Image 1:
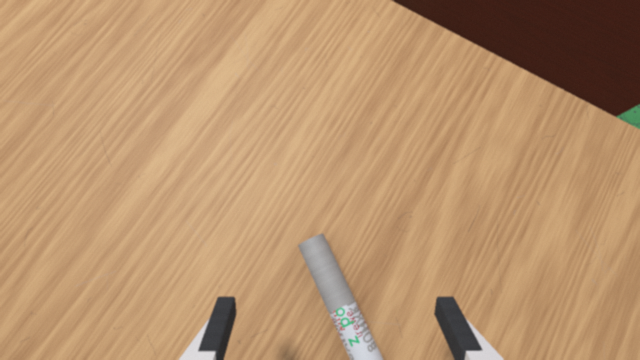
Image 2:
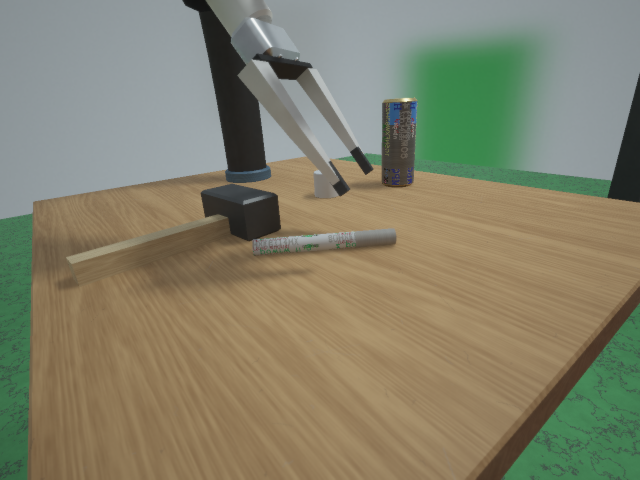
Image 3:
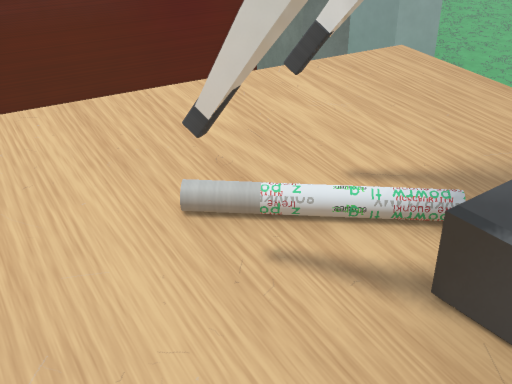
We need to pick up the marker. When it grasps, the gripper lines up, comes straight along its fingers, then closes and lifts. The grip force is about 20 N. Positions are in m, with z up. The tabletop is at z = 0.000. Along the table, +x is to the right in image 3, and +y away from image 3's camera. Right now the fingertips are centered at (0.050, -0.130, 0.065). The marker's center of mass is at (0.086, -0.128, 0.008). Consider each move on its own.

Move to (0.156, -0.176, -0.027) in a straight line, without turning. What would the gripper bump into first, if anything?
The marker

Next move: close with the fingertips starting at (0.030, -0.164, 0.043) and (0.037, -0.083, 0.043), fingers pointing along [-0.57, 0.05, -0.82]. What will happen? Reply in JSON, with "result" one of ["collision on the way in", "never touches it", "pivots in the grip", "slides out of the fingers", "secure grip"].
{"result": "never touches it"}

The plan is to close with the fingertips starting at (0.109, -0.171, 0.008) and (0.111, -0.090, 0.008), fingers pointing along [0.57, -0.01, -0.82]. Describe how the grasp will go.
It's held firmly, and lifts cleanly.

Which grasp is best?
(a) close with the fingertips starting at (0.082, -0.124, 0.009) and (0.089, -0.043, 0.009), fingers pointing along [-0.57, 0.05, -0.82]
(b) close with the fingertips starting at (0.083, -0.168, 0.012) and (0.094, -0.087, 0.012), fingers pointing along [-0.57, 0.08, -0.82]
(b)

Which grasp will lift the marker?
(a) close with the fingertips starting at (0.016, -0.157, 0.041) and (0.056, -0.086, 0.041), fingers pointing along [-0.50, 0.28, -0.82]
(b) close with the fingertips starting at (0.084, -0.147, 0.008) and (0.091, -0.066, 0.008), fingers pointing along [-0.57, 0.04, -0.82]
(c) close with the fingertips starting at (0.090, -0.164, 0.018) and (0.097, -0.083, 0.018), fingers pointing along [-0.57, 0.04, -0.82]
(b)

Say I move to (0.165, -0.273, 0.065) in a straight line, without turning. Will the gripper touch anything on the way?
No.

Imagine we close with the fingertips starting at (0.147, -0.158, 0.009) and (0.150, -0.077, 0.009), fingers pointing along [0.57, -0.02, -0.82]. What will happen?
It's held firmly, and lifts cleanly.

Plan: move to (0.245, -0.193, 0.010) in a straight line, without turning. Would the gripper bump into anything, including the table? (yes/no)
yes

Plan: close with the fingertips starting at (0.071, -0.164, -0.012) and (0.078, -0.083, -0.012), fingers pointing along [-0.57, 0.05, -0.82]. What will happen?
A finger hits the table on the way in.
